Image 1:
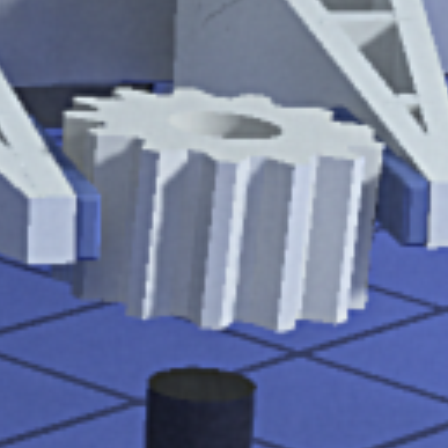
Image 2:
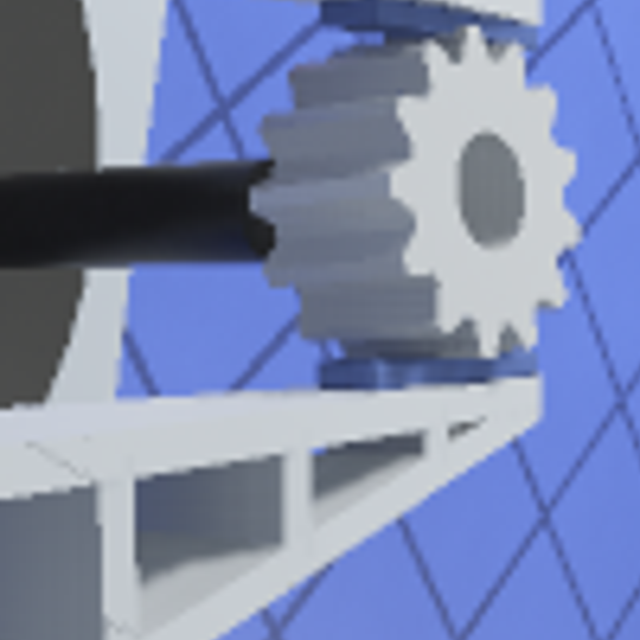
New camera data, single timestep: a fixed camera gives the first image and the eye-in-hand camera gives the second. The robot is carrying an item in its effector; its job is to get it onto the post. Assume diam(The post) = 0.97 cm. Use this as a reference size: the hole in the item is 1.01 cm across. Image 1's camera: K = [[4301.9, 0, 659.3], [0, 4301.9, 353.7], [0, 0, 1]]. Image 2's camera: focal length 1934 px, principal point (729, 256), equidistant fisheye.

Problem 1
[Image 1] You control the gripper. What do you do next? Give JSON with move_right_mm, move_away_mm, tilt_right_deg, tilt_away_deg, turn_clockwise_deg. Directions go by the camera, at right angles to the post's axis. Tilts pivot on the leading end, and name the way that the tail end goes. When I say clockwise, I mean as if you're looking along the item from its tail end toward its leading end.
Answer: {"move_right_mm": -0.1, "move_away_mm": 0.1, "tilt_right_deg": -2, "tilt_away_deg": -2, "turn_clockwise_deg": 0}
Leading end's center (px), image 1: (208, 286)
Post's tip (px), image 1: (201, 384)
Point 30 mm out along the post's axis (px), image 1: (221, 55)
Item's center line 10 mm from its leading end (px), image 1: (219, 176)
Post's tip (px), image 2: (274, 210)
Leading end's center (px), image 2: (354, 206)
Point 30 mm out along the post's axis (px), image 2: (557, 198)
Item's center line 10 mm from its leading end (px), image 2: (446, 196)
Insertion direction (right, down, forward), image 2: [-0.90, 0.02, 0.44]
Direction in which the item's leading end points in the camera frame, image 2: [-0.88, 0.07, 0.46]
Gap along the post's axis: 9.1 mm
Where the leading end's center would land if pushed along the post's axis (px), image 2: (275, 209)
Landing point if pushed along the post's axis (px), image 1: (202, 384)
